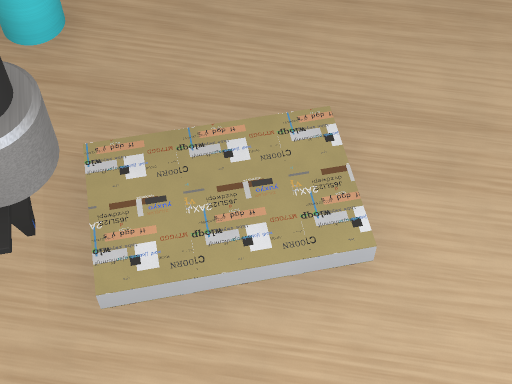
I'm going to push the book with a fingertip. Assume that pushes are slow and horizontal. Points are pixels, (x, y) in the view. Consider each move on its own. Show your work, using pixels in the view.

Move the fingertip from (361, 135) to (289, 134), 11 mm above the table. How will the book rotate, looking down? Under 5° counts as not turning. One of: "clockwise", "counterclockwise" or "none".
Center of mass: (223, 200)
Looking along the push, its line passes 64 mm right of the center of mass.
Pushing on the right turns it counterclockwise.
Answer: counterclockwise

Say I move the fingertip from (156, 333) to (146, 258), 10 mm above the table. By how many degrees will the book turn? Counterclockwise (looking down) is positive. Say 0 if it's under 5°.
Center of mass: (223, 200)
Looking along the push, its line passes 61 mm left of the center of mass.
Pushing on the left turns it clockwise.
Answer: -14

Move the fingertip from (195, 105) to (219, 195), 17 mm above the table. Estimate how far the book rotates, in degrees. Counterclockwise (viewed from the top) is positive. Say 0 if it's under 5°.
Center of mass: (223, 200)
Looking along the push, its line passes 2 mm right of the center of mass.
That leaves almost no lever to turn it.
Answer: 0
